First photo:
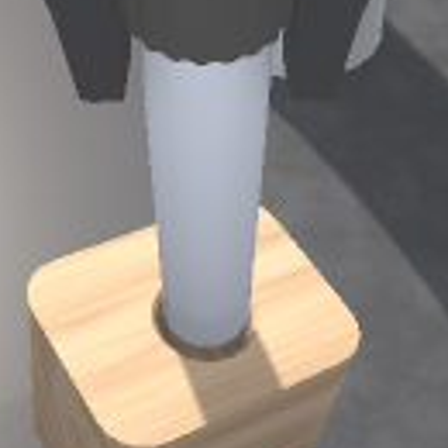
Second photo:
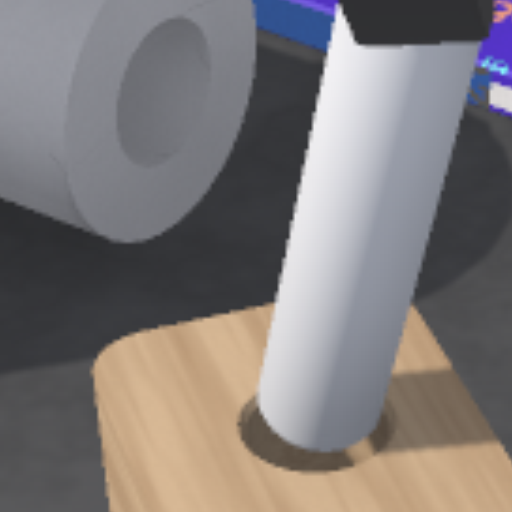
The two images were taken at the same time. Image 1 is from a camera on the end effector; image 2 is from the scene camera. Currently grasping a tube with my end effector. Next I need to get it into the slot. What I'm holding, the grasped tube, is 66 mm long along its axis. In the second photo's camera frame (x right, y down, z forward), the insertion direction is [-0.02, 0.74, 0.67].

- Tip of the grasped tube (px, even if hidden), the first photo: (206,310)

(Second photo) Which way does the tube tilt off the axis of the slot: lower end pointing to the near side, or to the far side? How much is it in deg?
10° to the far side

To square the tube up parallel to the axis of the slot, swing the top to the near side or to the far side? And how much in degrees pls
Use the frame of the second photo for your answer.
10° to the far side
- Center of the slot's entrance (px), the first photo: (204,317)

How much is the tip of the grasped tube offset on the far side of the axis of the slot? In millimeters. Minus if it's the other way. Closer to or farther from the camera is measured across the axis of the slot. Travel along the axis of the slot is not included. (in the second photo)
0.1
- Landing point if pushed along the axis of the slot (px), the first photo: (205,317)
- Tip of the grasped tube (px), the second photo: (317,409)
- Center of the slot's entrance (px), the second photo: (317,422)
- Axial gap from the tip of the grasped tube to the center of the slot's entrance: 1.4 mm
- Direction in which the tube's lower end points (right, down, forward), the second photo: [-0.22, 0.61, 0.76]
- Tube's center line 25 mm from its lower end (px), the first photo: (206,211)

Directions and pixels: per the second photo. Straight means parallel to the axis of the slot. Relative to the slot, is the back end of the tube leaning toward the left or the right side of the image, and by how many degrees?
Toward the right side, 11 degrees

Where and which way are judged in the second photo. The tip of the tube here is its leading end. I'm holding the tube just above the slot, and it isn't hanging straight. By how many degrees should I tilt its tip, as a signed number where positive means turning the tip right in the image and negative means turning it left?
11°
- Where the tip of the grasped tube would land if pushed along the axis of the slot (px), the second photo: (318,421)
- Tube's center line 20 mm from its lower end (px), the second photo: (355,249)
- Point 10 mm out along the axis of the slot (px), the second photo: (313,331)
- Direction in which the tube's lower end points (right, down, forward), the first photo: [0.00, 0.45, 0.89]
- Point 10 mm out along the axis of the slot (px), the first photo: (214,268)
